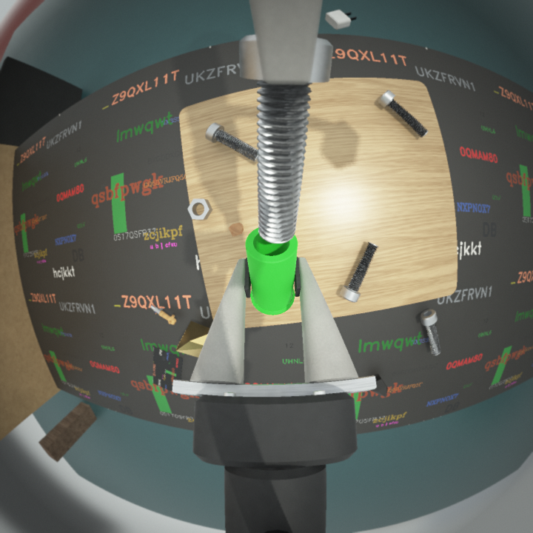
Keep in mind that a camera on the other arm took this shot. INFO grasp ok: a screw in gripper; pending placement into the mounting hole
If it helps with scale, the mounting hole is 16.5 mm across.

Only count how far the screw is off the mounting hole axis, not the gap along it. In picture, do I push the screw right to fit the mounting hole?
No

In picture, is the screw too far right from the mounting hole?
Yes

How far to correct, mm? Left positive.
2 mm

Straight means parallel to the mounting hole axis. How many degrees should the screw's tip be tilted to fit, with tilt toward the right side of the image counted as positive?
2.5°

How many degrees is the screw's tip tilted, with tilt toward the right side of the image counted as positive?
-2.5°

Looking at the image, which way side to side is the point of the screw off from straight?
Left
